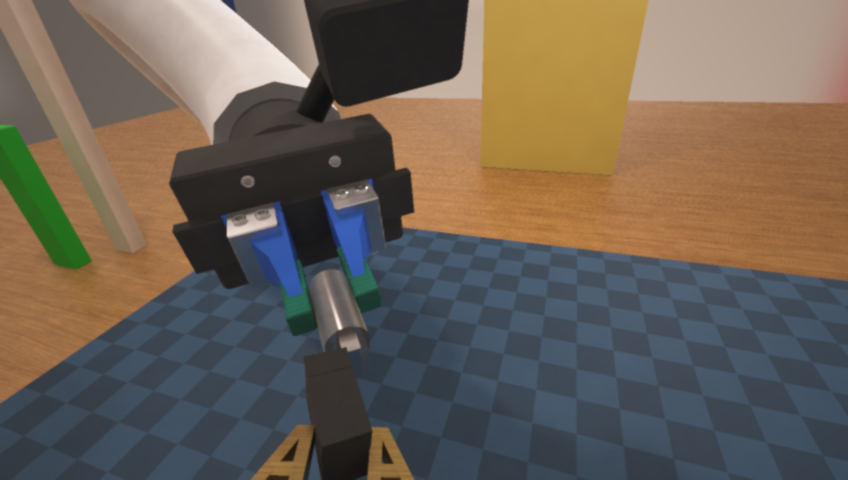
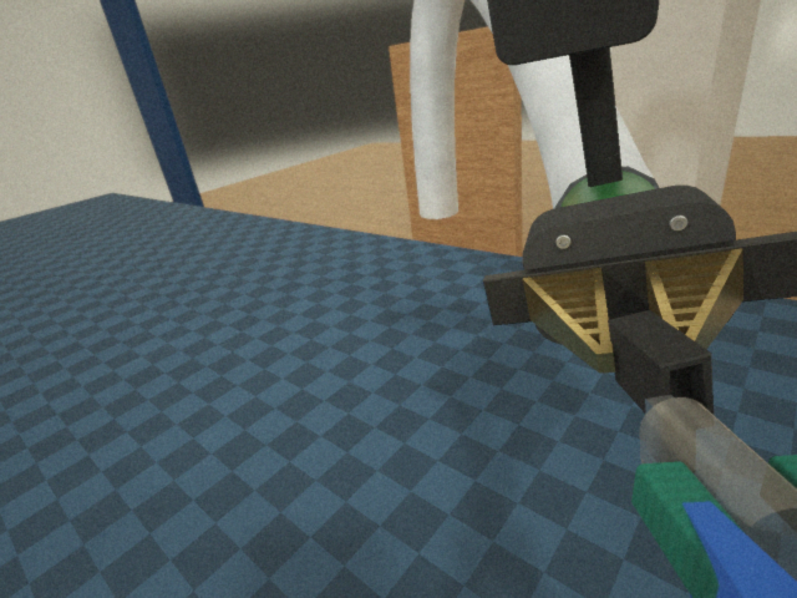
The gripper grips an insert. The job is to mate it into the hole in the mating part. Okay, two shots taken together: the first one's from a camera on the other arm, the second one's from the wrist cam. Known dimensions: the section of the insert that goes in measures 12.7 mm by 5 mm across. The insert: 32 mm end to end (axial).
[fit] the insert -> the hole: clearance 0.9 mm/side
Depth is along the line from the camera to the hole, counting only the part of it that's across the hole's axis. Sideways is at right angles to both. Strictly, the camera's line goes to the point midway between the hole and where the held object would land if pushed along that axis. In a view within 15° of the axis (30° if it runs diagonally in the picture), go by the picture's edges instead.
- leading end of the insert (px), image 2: [657, 421]

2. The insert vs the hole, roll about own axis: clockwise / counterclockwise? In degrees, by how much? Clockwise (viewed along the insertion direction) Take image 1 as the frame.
clockwise, 3.6°
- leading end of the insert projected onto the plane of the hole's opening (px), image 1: [354, 371]

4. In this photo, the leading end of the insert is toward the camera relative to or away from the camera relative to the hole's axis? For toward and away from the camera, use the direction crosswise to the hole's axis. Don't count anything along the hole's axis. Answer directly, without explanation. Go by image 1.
away

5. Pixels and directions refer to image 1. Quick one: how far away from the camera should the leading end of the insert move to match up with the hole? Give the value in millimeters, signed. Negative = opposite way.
-4
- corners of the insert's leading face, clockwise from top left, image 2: [645, 398], [669, 394], [669, 442], [646, 446]
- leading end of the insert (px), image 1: [352, 364]
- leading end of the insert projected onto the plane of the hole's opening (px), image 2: [651, 414]
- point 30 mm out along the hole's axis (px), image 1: [307, 298]
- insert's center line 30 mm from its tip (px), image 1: [330, 295]

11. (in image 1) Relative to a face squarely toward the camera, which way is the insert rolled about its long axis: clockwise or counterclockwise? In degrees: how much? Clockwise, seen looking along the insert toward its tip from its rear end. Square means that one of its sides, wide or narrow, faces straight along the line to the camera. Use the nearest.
counterclockwise, 8.8°

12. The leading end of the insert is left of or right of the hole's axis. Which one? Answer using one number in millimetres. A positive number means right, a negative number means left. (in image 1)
+7
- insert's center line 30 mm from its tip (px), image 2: [771, 547]
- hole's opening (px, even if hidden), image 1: [325, 373]

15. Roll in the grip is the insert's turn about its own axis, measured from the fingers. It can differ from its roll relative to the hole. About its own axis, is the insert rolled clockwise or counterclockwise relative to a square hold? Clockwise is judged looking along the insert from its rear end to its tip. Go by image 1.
counterclockwise
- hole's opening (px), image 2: [688, 397]

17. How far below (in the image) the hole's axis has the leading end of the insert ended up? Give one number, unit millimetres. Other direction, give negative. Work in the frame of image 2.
+8

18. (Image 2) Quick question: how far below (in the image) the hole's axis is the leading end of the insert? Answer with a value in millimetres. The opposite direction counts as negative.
+8
